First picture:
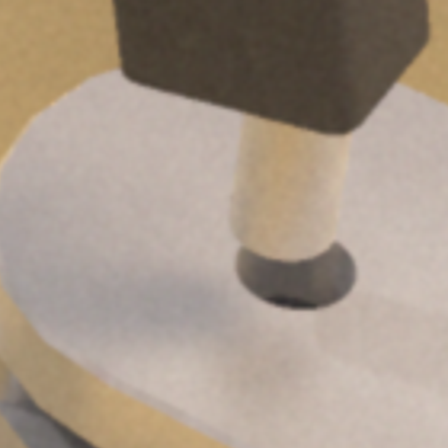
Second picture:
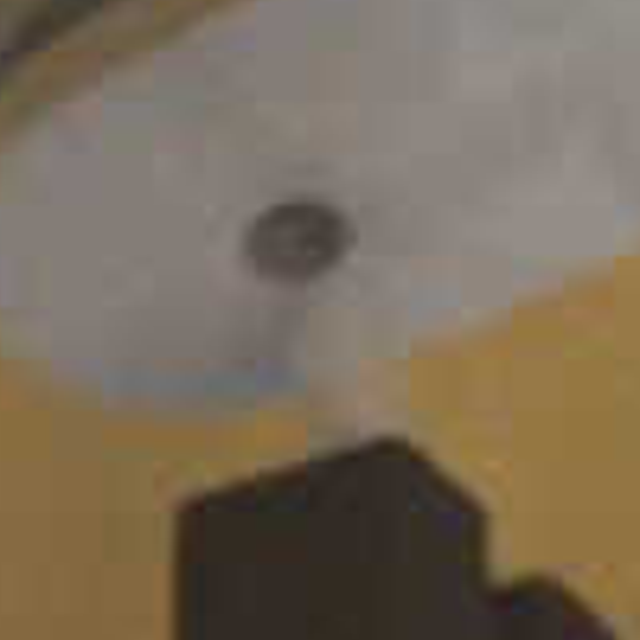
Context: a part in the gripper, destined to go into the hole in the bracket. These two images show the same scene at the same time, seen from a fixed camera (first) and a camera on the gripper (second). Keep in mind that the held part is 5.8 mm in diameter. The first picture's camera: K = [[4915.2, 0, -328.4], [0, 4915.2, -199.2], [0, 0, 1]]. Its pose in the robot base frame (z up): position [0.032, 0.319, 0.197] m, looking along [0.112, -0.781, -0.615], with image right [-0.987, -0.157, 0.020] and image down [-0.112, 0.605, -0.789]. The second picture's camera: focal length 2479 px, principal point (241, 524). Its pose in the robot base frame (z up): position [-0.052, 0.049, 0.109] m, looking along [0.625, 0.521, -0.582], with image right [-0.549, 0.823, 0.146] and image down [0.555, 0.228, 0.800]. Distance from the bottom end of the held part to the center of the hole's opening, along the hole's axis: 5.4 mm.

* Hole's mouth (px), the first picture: (295, 268)
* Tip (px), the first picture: (282, 224)
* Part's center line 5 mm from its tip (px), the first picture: (293, 152)
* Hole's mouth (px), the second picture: (296, 243)
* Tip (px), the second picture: (338, 340)
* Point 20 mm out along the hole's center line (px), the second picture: (357, 525)
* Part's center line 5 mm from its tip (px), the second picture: (351, 406)
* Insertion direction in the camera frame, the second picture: [-0.15, -0.80, 0.58]
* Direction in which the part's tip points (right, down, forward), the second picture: [-0.12, -0.78, 0.61]
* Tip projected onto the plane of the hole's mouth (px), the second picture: (322, 268)
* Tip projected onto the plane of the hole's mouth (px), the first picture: (272, 298)
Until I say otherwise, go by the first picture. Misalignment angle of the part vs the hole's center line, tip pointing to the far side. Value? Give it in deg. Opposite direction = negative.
-2
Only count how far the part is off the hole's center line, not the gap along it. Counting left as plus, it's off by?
1.0 mm
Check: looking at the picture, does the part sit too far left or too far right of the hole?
Too far left
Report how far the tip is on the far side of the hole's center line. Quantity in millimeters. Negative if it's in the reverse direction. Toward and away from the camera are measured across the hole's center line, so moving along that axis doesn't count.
-2.7
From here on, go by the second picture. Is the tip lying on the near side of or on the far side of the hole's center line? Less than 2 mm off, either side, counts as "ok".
Far side
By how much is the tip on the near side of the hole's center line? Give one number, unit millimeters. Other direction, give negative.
-2.6
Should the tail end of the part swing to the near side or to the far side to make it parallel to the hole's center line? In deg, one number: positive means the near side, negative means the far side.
-2
